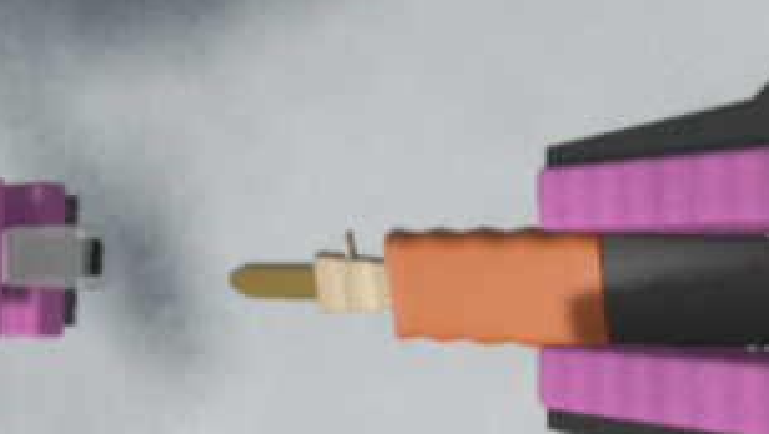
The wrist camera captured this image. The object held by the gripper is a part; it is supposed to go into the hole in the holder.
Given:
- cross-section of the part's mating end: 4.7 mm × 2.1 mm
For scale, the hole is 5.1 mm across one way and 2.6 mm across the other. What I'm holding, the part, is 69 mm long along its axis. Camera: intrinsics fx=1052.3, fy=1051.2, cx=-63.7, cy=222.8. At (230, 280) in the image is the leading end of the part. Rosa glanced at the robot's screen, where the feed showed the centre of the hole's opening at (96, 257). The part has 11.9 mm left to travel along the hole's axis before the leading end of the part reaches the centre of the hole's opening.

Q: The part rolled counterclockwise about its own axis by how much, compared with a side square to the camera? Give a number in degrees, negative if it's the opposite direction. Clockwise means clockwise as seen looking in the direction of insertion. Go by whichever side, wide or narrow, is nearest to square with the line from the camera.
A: 18
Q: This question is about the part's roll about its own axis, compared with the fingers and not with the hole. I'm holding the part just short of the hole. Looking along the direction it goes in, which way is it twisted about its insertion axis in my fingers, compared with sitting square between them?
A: Counterclockwise
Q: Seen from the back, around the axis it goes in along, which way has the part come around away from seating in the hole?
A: Counterclockwise
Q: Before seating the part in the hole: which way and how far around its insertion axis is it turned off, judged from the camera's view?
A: counterclockwise 17°
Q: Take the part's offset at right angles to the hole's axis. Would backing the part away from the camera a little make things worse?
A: Yes
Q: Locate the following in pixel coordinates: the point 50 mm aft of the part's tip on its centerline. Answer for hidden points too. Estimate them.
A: (690, 290)
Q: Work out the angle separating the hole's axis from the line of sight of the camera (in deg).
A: 51°
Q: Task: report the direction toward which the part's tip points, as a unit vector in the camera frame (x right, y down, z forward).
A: [-0.68, 0.02, 0.74]
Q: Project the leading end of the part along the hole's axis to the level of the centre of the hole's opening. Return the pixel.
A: (155, 278)
